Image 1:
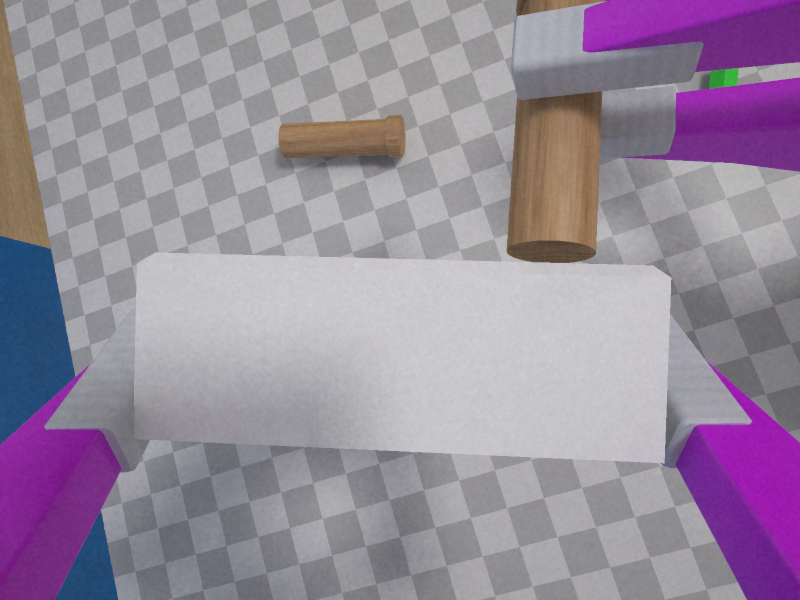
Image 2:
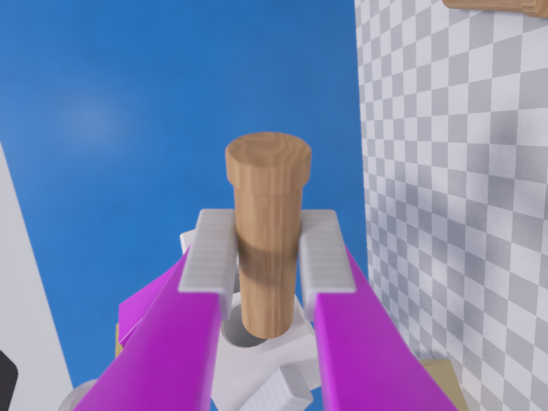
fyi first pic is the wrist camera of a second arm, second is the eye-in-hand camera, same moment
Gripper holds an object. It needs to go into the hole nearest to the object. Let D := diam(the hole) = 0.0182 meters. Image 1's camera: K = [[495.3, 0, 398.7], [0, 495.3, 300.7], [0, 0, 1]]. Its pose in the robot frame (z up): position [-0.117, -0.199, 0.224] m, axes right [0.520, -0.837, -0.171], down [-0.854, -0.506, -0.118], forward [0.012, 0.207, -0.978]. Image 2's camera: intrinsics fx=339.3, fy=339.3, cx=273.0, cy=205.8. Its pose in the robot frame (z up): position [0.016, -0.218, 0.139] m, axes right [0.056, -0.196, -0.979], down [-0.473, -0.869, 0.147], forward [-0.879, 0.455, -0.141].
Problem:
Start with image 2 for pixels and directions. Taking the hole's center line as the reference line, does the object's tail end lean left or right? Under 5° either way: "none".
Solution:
right
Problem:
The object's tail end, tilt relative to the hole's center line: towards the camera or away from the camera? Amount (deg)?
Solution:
towards, 3°
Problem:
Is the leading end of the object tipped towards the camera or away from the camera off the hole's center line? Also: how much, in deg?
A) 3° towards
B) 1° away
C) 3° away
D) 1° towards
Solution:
C
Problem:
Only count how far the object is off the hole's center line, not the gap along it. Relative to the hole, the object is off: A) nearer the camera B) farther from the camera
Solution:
A
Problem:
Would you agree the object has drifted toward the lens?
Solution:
Yes
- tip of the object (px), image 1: [550, 252]
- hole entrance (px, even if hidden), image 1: [535, 269]
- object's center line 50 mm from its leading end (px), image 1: [563, 12]
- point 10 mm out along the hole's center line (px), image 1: [537, 212]
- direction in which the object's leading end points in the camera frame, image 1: [-0.10, 0.98, -0.16]
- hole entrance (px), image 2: [250, 320]
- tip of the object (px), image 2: [267, 316]
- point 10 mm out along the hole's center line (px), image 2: [243, 300]
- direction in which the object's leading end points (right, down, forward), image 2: [-0.01, 0.82, 0.57]
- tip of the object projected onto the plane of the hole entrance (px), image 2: [269, 322]
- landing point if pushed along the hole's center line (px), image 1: [549, 271]
